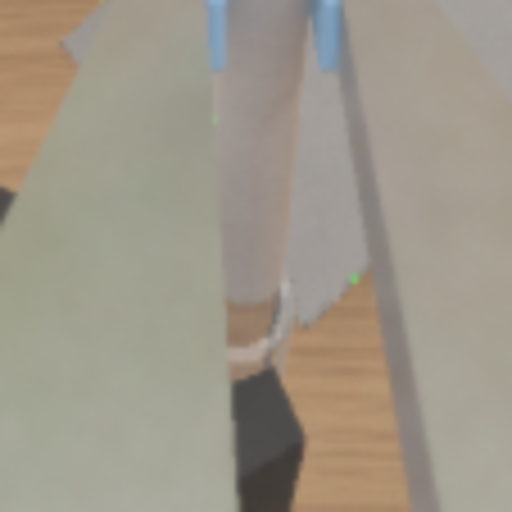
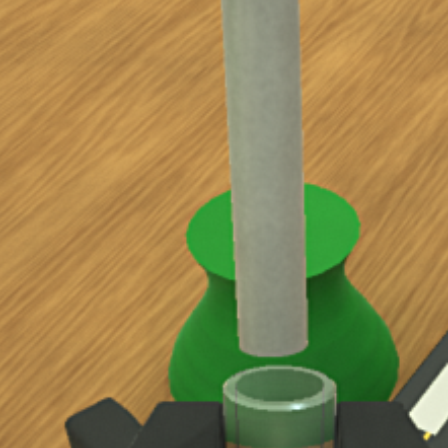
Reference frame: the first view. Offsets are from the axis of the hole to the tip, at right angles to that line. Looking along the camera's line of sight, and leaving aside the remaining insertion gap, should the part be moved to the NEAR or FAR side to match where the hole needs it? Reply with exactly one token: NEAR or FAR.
NEAR
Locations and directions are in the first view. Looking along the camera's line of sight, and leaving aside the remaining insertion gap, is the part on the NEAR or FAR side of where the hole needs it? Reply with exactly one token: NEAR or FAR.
FAR
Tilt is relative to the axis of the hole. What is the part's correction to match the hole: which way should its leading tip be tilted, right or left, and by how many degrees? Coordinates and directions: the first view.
Left, 2.3 degrees
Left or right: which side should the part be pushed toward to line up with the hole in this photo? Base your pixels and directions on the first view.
left
